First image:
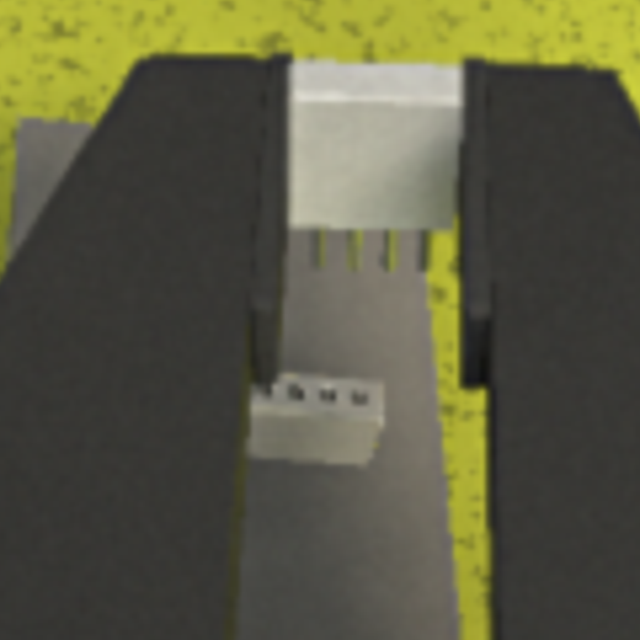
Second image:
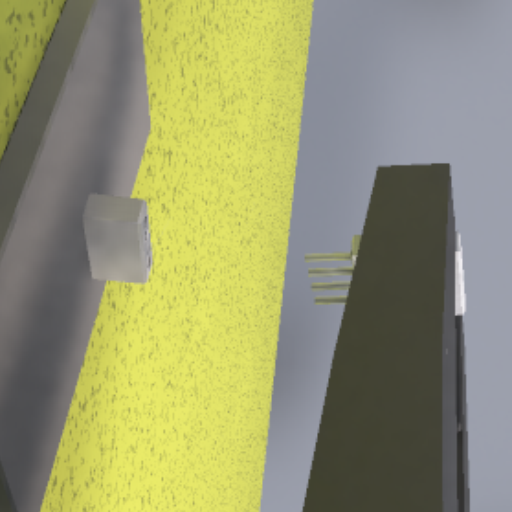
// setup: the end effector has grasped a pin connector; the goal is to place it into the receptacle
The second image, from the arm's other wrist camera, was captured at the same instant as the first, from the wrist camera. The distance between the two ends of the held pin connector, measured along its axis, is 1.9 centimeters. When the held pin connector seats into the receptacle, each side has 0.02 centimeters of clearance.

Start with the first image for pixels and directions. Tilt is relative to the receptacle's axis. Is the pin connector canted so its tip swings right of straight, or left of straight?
Right
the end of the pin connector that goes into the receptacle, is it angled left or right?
right
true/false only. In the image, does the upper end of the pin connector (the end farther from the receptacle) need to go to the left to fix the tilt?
false
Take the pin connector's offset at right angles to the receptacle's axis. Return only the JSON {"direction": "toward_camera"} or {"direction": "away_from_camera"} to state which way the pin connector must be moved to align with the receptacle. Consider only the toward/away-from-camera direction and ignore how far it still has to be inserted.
{"direction": "away_from_camera"}
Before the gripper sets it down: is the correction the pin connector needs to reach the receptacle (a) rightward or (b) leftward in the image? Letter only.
b
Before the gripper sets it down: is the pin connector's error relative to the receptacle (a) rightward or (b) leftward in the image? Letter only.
a
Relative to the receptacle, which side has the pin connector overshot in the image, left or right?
Right
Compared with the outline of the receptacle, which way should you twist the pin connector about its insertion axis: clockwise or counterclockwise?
Twist it counterclockwise.
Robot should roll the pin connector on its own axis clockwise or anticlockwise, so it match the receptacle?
anticlockwise
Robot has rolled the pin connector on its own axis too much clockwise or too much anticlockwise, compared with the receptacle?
clockwise
